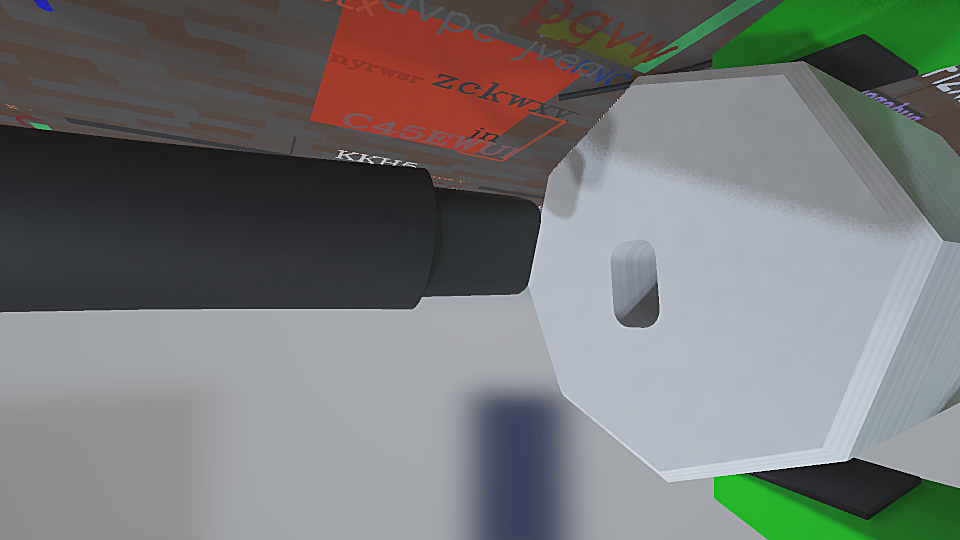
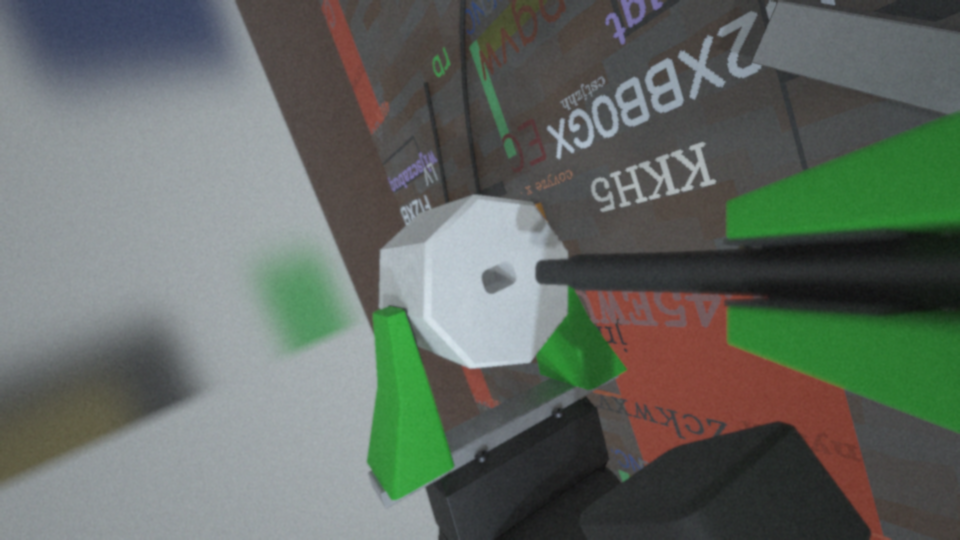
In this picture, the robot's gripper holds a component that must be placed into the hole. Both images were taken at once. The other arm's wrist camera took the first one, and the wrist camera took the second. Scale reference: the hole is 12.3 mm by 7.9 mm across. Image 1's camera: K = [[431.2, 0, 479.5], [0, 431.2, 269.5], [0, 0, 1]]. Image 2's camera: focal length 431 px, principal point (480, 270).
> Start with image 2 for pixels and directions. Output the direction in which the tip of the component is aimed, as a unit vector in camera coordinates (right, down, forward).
[-0.48, 0.01, 0.88]
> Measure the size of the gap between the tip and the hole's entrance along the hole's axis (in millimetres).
19.9
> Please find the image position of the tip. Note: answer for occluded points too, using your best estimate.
(550, 272)
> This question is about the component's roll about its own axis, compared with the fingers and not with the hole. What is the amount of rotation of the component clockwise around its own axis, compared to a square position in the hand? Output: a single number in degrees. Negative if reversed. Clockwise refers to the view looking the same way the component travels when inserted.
1.7
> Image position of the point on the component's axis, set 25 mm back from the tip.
(620, 272)
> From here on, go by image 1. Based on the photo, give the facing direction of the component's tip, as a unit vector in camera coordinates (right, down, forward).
[0.86, 0.01, 0.51]
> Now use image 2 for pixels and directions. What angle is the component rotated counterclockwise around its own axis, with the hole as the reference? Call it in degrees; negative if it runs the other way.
-22.9
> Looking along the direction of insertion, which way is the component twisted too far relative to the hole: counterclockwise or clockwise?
clockwise
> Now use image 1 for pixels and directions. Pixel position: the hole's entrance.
(633, 283)
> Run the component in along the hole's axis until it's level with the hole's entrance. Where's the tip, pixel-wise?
(632, 250)
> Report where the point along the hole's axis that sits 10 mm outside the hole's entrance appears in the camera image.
(581, 284)
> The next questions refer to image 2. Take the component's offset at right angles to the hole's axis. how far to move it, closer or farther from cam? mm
closer, 4.4 mm
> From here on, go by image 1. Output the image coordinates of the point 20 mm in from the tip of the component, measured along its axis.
(347, 237)
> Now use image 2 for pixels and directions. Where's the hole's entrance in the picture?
(499, 277)
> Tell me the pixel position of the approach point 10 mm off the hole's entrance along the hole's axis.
(517, 277)
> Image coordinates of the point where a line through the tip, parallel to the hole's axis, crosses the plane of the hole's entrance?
(511, 272)
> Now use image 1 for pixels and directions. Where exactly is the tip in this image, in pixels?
(518, 245)
